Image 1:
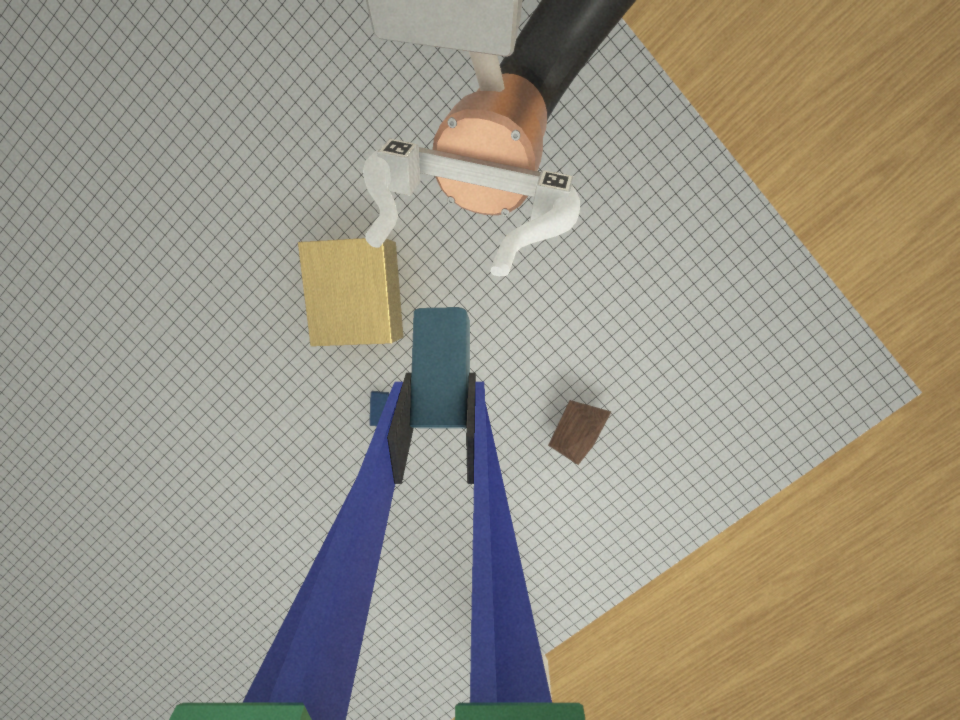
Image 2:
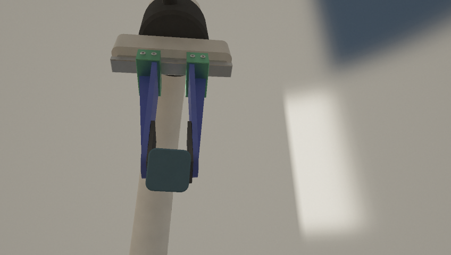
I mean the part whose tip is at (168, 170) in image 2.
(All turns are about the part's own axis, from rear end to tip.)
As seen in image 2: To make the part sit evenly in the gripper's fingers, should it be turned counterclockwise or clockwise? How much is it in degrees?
counterclockwise, 4.4°

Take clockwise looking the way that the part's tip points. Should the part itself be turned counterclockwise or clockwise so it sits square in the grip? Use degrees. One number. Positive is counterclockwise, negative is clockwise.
-4.4

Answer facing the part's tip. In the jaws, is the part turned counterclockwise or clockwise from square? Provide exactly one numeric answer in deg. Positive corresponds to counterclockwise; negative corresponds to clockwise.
-4.4
